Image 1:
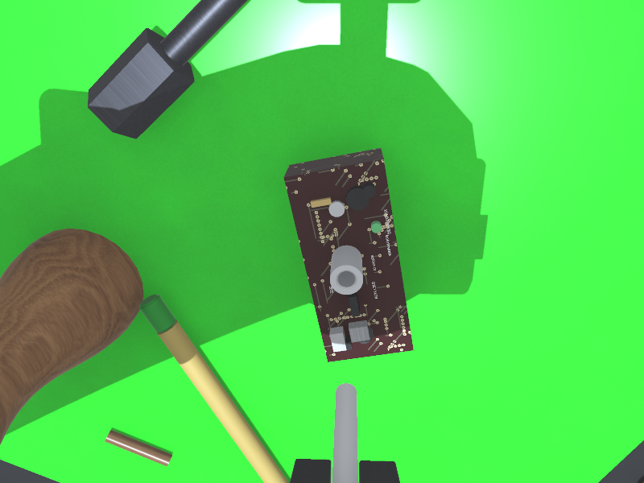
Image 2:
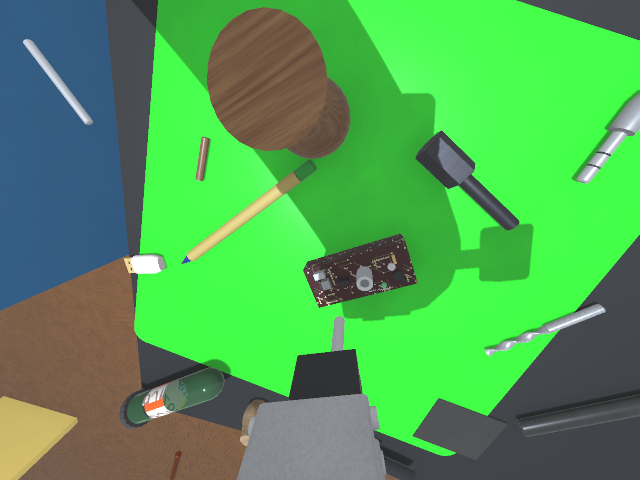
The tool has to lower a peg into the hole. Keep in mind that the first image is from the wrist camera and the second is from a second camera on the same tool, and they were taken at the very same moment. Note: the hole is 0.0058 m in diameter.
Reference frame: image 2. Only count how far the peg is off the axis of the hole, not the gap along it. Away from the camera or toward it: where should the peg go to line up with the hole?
Toward it
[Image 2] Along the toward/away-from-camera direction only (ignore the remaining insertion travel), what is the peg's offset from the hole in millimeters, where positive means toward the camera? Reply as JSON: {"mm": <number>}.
{"mm": -3}
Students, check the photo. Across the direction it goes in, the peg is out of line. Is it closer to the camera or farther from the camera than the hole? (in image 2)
Farther
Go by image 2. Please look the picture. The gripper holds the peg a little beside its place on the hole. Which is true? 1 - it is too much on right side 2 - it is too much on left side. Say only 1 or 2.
2
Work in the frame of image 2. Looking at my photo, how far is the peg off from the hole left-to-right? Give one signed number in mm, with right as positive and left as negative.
-14 mm
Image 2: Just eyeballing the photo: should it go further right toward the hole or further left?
It should go further right.
